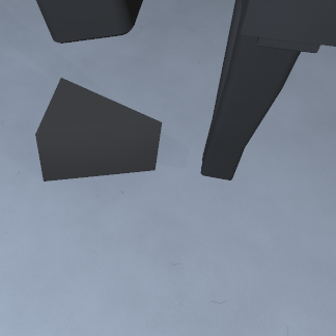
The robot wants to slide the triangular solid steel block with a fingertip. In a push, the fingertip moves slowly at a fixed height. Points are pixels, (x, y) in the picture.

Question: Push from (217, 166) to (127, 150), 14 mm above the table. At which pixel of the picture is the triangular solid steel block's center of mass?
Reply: (86, 135)

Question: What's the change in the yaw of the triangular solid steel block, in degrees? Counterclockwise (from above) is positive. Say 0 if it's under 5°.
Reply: 0
